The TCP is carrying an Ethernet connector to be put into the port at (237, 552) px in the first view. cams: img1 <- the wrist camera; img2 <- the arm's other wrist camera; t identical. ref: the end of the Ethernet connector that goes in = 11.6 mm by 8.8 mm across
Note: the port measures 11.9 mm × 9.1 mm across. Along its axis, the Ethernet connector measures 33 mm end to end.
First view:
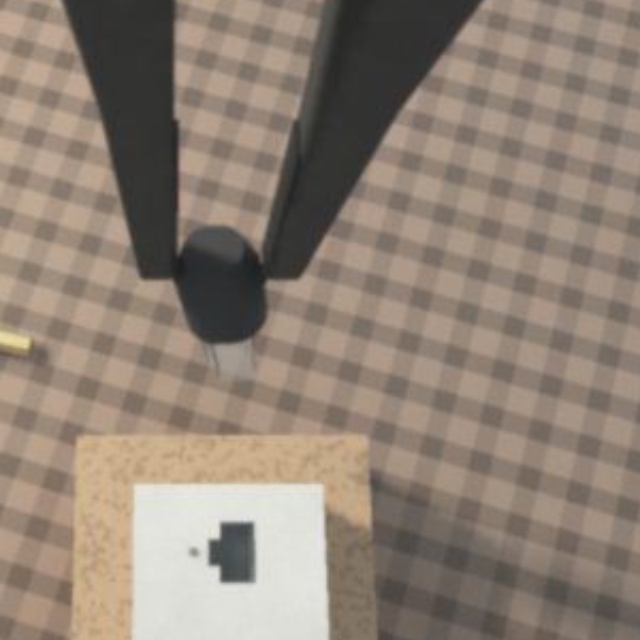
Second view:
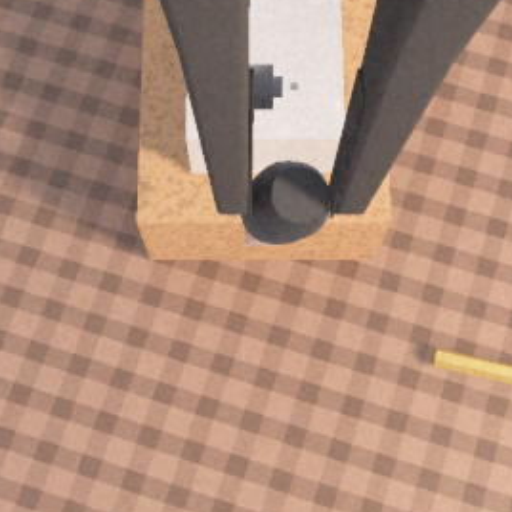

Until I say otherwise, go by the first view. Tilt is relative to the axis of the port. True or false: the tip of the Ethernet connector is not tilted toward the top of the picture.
True
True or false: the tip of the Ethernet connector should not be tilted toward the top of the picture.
False
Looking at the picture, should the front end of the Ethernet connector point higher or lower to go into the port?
higher
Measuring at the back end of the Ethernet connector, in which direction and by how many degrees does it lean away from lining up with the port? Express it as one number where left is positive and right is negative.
+10°
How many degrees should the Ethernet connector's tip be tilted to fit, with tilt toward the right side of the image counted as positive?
-10°
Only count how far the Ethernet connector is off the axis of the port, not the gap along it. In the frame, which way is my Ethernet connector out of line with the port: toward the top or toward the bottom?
top
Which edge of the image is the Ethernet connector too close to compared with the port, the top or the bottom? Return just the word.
top
